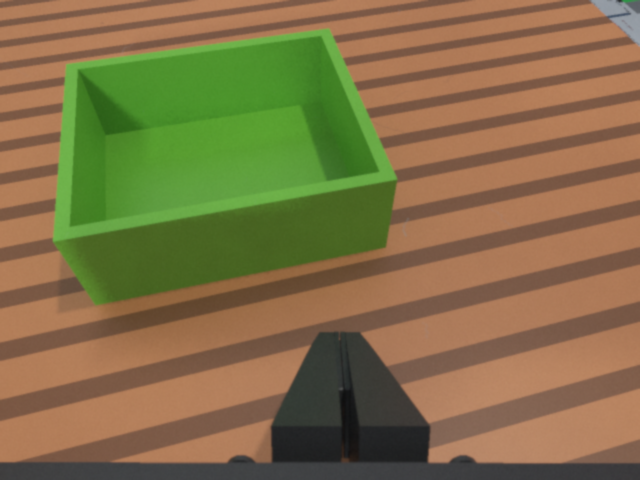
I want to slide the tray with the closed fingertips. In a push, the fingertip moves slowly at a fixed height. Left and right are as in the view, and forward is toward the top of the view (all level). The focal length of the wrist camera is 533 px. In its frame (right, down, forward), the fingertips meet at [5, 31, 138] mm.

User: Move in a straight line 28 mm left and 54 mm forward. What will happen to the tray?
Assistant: It slides along with almost no turn.
